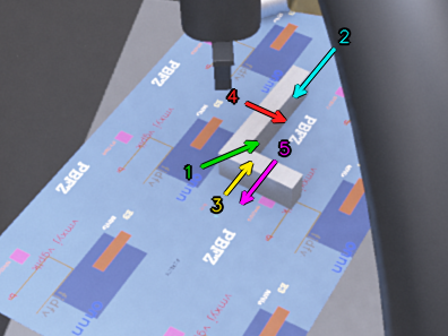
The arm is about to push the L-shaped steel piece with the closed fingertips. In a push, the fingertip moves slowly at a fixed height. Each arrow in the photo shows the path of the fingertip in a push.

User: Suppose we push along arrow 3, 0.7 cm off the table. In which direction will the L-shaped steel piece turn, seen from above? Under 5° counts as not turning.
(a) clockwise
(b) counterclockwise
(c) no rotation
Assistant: c
